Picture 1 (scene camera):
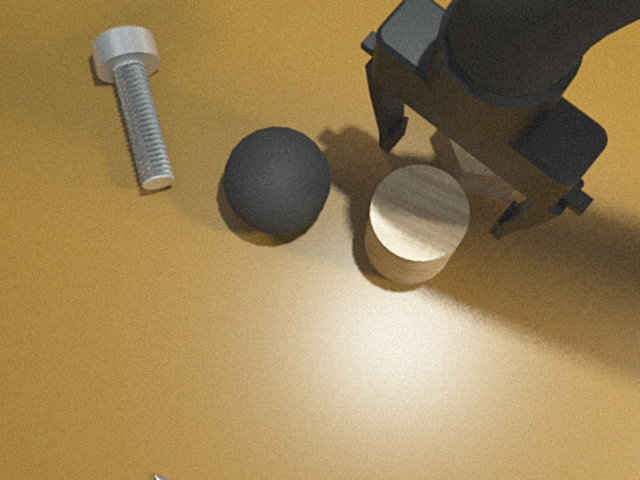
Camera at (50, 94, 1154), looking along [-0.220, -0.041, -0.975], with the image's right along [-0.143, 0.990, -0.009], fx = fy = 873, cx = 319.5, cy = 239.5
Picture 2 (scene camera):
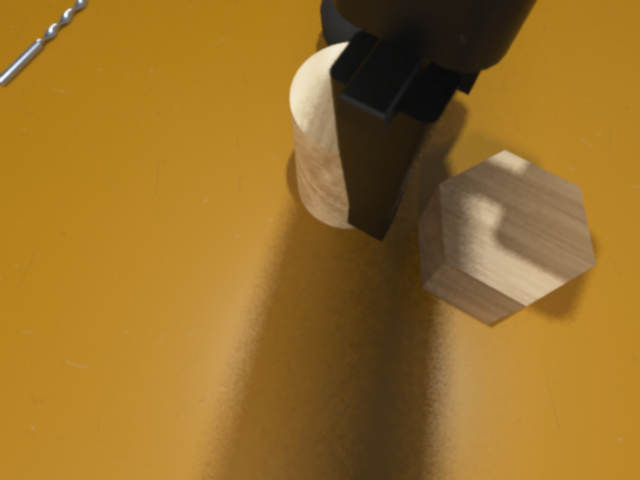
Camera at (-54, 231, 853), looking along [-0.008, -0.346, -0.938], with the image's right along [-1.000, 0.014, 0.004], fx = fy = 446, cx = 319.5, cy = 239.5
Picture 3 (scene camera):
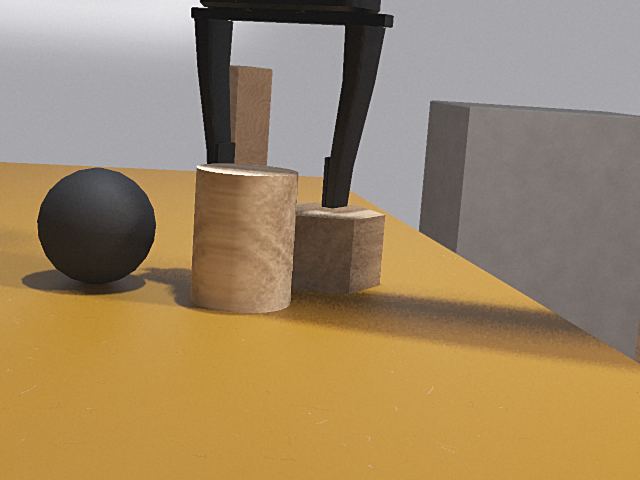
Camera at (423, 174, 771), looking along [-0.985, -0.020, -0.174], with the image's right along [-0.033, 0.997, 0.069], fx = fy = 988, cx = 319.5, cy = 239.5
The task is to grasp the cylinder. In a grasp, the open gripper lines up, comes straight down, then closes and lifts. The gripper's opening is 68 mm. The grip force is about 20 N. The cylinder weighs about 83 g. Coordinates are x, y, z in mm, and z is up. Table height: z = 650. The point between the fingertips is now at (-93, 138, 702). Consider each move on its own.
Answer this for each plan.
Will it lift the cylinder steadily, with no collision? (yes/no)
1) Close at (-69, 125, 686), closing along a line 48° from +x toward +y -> yes
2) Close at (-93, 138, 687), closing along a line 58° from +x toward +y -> no
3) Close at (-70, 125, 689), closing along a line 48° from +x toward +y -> yes
